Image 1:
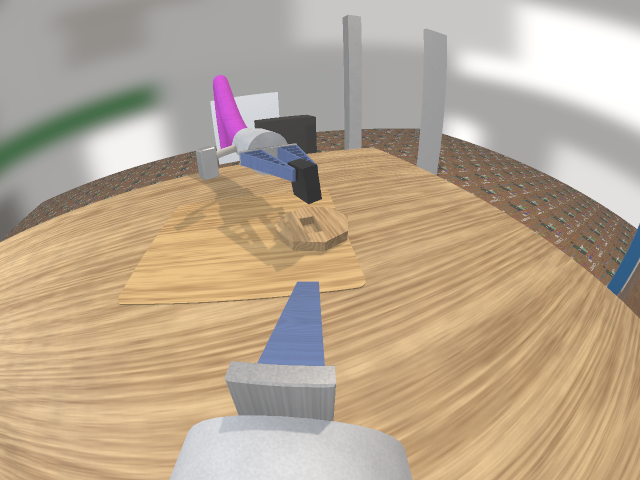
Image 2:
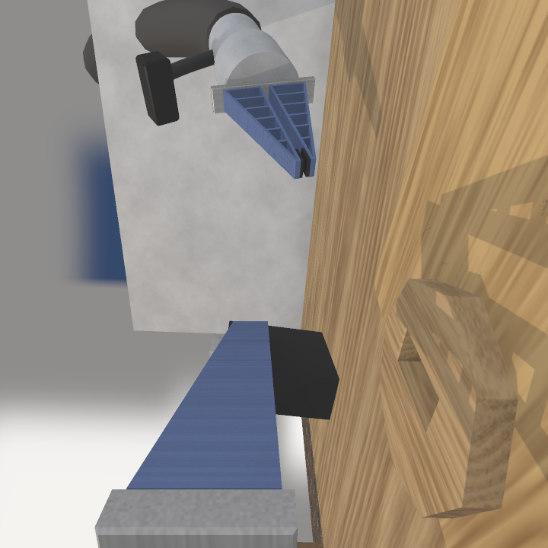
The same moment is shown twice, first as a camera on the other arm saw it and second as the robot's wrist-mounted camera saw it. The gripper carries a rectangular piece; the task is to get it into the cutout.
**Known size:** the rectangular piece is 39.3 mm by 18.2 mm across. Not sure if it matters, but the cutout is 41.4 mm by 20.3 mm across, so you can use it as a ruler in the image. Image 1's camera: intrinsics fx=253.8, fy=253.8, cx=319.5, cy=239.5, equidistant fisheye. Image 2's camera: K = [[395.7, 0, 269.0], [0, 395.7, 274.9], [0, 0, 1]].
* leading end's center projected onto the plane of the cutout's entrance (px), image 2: [415, 375]
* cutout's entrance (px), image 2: [414, 377]
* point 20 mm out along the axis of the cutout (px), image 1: [309, 210]
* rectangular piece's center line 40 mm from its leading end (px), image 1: [301, 165]

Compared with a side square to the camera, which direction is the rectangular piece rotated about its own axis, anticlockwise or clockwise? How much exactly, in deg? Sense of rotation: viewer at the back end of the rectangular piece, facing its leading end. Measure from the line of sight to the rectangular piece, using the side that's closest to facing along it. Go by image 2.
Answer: clockwise, 30°
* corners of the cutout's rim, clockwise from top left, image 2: [405, 328], [437, 398], [424, 433], [396, 360]
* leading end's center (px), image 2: [325, 371]
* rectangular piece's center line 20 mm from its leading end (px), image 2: [279, 366]

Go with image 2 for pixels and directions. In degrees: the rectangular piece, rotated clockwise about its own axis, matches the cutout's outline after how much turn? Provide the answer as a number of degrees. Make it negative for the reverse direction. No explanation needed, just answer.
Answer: 14

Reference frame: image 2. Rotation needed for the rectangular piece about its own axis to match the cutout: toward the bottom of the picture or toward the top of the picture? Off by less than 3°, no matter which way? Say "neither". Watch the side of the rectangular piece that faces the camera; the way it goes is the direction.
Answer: down

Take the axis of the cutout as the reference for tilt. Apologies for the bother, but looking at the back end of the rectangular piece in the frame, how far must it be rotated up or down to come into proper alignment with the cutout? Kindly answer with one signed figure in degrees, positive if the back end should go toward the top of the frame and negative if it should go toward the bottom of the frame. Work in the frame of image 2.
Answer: -4°

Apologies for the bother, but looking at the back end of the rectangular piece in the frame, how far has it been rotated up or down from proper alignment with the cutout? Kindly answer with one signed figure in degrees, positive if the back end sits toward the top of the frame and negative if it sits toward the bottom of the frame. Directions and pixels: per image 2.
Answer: +4°
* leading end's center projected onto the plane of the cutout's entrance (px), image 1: [308, 224]
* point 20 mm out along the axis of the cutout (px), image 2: [368, 375]

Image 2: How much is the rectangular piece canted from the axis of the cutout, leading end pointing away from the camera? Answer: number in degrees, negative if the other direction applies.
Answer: 5

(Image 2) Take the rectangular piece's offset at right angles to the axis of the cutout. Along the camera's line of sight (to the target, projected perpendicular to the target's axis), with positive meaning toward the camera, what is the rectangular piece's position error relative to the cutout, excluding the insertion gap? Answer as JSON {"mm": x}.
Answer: {"mm": 1.8}

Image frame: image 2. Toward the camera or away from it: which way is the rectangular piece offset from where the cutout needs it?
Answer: Toward

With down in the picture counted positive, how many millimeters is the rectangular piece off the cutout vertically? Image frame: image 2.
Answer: -0.9 mm

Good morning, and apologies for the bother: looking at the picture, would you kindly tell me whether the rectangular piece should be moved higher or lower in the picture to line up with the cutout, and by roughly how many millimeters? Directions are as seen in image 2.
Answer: Lower, by 0.9 mm
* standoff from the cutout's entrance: 38.9 mm
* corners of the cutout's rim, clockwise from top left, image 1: [299, 218], [313, 215], [322, 230], [307, 233]
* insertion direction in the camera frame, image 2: [1.00, 0.04, 0.03]
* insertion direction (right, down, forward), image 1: [0.03, 0.83, 0.55]
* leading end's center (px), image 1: [307, 196]
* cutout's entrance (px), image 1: [310, 224]

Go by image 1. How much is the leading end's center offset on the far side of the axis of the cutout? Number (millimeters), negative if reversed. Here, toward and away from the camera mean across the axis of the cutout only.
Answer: 0.2

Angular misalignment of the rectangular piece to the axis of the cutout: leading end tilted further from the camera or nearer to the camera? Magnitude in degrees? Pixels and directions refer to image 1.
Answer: further, 1°
